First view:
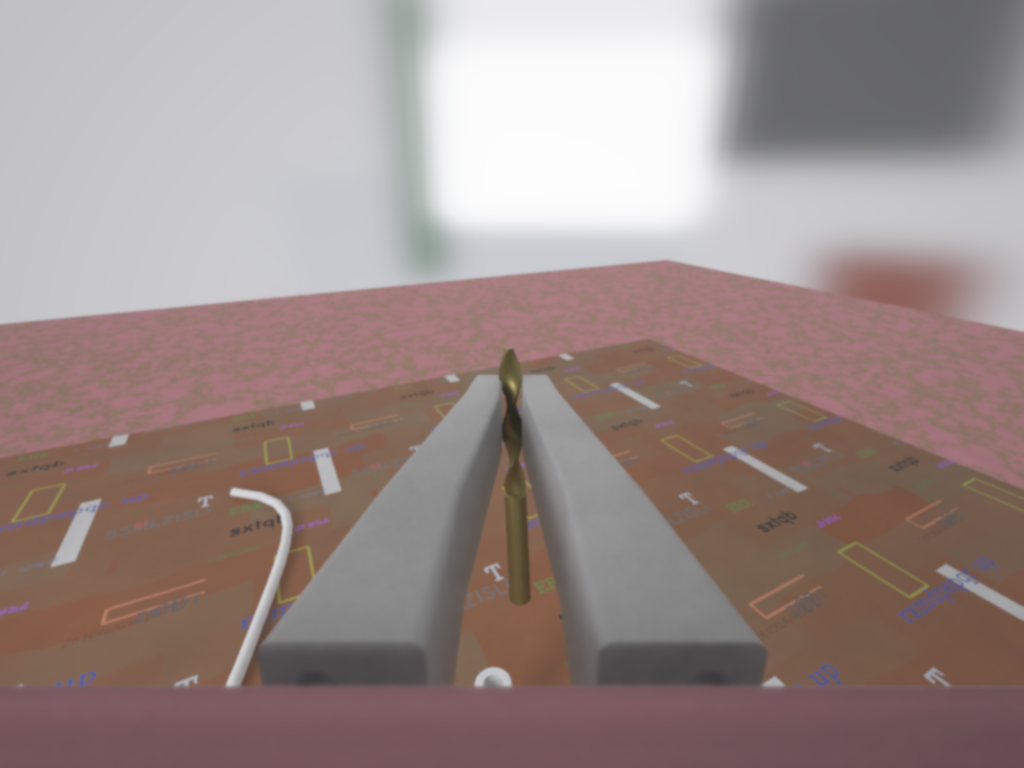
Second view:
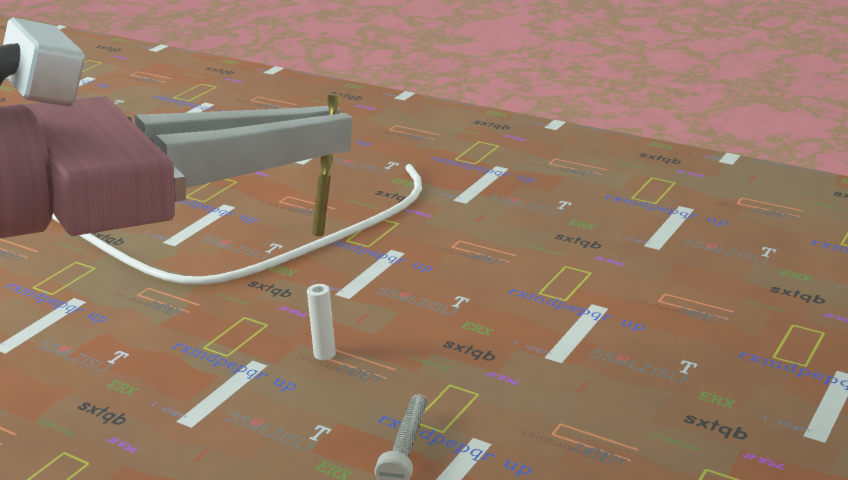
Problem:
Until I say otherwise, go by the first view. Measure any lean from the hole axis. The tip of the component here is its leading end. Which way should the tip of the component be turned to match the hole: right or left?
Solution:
Left
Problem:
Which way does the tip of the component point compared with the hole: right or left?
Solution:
Right
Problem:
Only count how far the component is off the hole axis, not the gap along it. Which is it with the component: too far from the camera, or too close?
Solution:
Too close to the camera, 1.0 mm.
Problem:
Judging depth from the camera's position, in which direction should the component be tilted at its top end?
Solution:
Toward the camera's position
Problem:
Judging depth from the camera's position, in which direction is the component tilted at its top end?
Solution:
Away from the camera's position
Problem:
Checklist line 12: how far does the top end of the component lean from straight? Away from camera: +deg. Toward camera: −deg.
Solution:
14°
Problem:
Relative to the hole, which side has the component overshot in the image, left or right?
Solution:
Right
